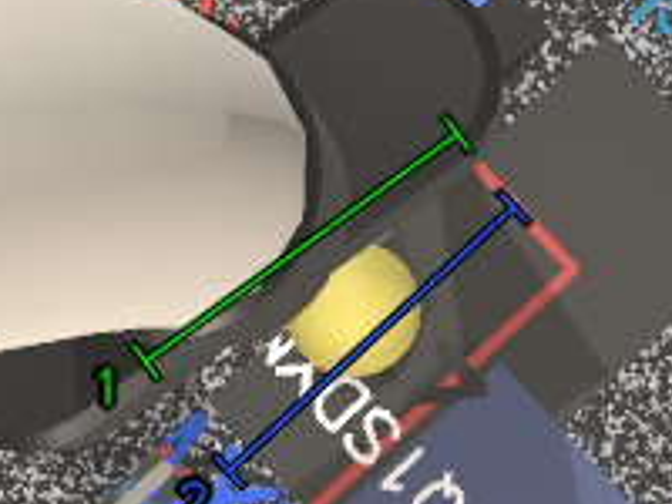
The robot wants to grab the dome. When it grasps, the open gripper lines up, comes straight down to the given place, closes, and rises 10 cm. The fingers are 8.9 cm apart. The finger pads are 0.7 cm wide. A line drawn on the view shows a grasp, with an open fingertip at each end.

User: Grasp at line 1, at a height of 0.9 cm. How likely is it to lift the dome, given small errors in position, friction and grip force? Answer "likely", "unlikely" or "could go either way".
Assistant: unlikely
